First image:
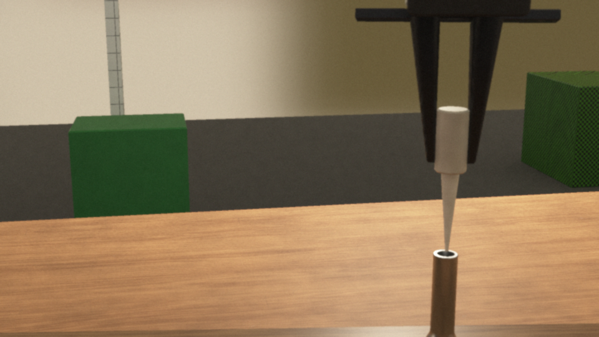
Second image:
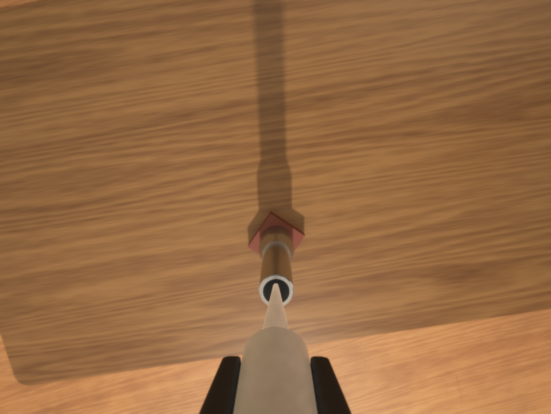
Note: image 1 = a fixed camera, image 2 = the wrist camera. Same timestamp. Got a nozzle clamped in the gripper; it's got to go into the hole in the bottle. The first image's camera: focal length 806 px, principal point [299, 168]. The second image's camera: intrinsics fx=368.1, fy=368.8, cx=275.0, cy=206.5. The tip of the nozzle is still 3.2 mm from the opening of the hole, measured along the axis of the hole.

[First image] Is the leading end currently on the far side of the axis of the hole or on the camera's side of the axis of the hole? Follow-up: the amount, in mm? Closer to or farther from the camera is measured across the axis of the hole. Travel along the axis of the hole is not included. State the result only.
camera's side, 3.8 mm
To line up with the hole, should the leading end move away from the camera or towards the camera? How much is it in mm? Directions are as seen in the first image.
away, 3.8 mm
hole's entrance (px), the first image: [445, 253]
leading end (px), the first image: [446, 250]
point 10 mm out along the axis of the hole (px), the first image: [446, 237]
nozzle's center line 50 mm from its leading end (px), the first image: [450, 167]
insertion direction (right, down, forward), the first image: [0.00, 0.97, 0.24]
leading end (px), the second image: [275, 285]
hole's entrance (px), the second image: [276, 291]
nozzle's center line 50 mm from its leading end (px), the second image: [275, 359]
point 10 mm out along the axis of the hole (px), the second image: [276, 302]
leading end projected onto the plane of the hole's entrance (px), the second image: [275, 282]
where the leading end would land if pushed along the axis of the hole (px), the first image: [446, 255]
